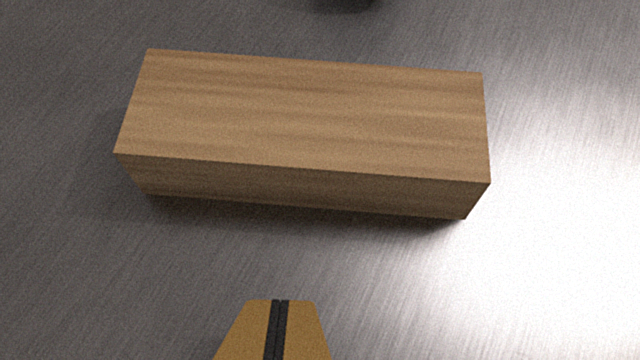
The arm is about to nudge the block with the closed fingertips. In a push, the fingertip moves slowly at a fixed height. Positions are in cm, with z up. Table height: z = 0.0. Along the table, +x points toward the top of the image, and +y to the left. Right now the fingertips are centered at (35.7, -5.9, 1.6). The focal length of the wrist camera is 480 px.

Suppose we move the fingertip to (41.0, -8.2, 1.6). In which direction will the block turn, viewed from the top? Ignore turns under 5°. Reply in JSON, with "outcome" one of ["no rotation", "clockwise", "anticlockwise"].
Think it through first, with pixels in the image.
The push goes from (280, 307) to (359, 135).
In the image, it goes mostly up.
The center of mass is at (307, 134). Projected to the push's height, it's at (307, 129).
The push's line passes right of the center of mass.
Pushing up, right of the center of mass, turns it counterclockwise.
Answer: {"outcome": "anticlockwise"}
